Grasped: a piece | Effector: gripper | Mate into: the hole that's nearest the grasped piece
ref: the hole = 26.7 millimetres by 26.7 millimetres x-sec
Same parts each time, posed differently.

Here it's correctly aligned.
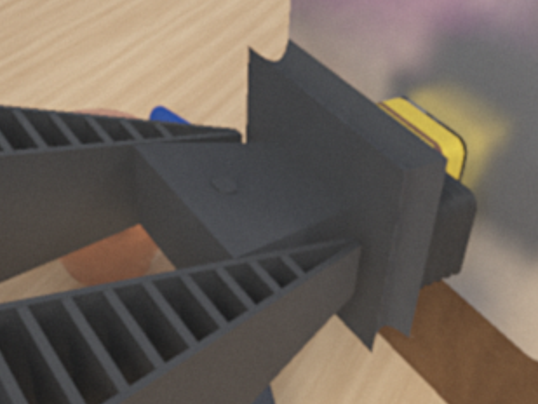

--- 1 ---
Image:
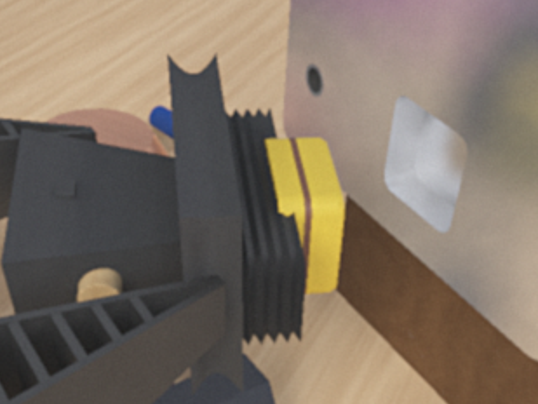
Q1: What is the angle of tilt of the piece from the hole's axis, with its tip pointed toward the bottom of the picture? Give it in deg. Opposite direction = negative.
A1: 14
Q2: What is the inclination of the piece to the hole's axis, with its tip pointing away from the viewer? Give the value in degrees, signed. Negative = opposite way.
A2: -20
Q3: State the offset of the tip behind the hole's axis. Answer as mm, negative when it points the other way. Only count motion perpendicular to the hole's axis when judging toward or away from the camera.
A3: -4.9

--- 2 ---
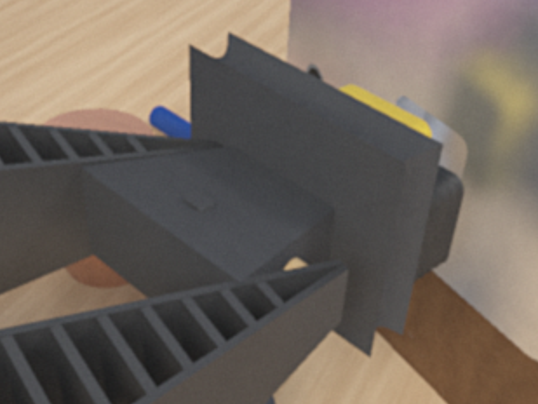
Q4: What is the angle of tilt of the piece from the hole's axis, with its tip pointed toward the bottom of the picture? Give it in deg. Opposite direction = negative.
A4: -8
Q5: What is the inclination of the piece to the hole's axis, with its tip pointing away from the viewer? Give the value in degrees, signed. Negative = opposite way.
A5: 10
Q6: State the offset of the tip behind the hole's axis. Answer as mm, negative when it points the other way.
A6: -3.7

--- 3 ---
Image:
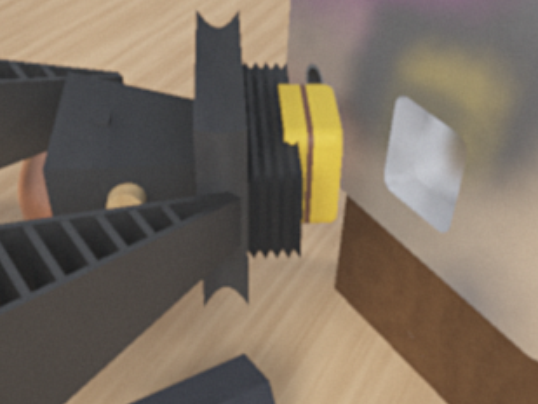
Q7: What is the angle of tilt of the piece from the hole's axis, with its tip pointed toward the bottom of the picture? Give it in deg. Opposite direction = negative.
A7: 15
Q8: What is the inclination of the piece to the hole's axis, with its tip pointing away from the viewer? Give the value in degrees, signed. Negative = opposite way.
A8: -24
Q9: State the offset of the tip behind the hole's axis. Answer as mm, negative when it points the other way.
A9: 13.8

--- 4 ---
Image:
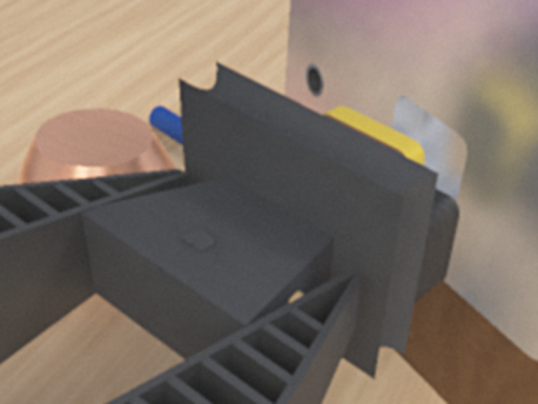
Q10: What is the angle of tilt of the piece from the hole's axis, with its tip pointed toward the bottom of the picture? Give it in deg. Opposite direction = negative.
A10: -11
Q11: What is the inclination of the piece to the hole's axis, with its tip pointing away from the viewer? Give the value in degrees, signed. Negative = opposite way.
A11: 11
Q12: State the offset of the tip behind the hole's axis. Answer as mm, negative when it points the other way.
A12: -2.2

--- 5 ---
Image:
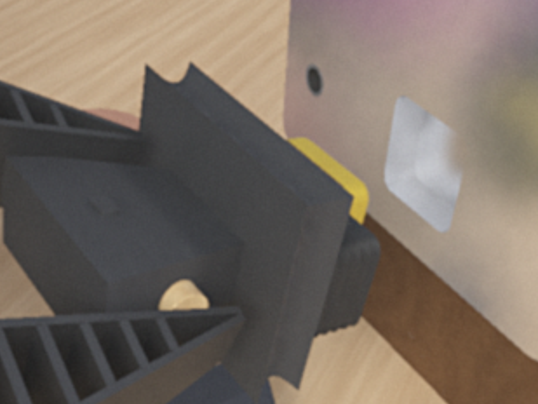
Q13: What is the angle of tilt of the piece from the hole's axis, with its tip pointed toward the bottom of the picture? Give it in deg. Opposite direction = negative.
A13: 6
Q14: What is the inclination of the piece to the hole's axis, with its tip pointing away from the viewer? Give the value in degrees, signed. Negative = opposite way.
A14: 8
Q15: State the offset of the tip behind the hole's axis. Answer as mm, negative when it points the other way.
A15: 2.0

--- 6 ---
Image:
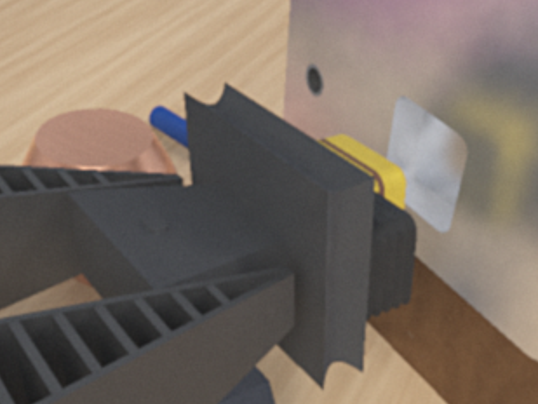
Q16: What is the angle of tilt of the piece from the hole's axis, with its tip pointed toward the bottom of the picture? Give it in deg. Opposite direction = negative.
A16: 0
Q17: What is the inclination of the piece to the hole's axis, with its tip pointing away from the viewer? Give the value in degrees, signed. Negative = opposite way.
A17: 0
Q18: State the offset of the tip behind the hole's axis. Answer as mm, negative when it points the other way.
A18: 3.2

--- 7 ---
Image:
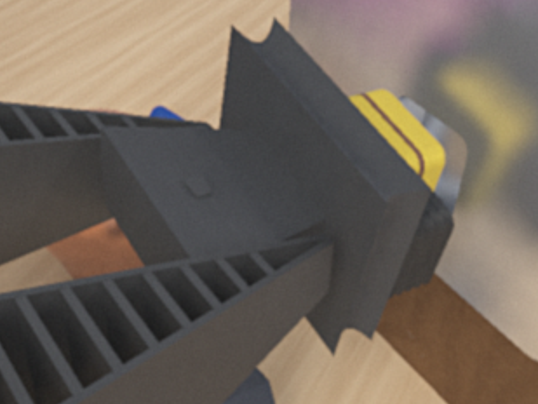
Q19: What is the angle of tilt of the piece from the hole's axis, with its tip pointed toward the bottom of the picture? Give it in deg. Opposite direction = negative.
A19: 0
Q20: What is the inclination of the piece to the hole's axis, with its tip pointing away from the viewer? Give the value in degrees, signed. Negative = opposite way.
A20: 1
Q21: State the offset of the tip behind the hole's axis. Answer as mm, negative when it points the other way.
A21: -1.8
